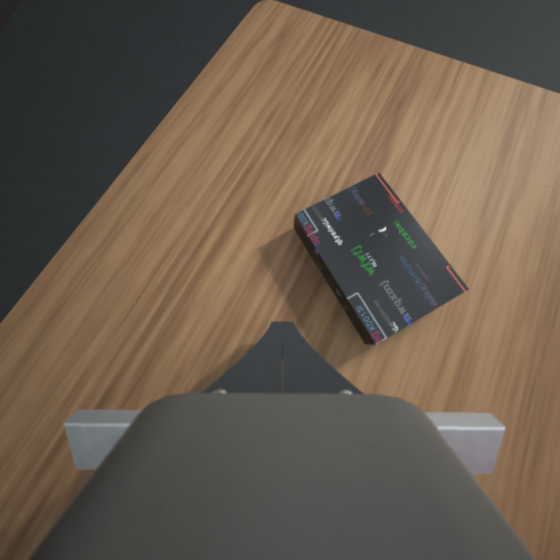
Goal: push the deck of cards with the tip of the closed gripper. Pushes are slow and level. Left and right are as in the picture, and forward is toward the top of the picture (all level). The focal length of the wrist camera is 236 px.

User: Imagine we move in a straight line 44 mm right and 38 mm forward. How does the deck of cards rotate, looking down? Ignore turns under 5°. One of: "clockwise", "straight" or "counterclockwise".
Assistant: straight
